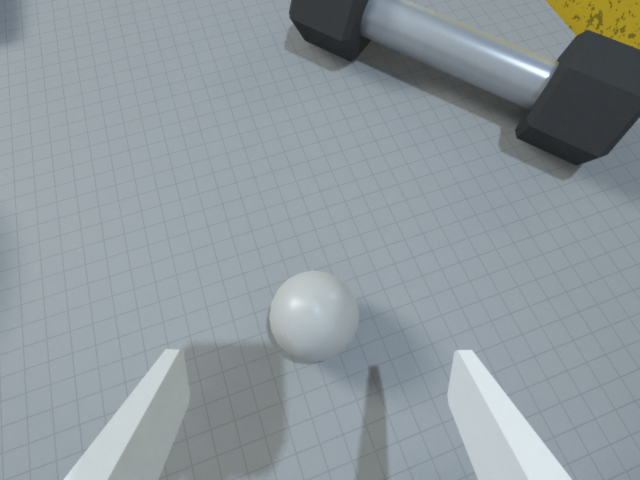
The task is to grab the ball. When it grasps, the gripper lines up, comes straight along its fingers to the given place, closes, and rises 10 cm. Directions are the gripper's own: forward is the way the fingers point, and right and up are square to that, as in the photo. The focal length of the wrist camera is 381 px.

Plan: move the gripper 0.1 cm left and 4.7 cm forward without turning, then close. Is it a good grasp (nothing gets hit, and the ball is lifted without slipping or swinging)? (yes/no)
no
